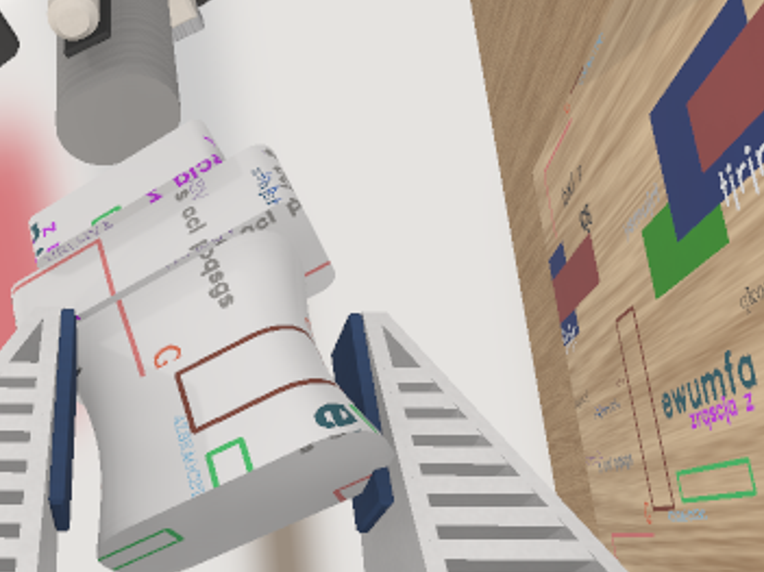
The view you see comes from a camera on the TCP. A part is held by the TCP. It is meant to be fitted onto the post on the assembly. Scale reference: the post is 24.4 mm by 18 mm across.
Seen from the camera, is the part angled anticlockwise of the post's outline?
Yes
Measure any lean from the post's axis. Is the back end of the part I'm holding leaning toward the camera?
Yes.
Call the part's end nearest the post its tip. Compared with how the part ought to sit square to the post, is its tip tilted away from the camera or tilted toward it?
Away from the camera
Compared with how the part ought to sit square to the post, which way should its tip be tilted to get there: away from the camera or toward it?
Toward it
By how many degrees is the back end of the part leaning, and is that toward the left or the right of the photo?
10°, toward the right.
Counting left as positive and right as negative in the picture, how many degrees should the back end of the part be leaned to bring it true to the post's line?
10°
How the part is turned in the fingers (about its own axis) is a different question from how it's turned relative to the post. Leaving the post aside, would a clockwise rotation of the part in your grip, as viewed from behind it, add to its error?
No
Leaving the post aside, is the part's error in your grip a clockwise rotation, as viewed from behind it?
No
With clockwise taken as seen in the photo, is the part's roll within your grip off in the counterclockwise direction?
Yes
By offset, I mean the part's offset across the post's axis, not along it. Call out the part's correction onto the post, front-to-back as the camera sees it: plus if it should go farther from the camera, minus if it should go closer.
+3.3 mm
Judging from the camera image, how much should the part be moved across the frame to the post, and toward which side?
4.1 mm toward the left
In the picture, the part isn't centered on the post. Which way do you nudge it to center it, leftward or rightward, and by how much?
Leftward, 4.1 mm
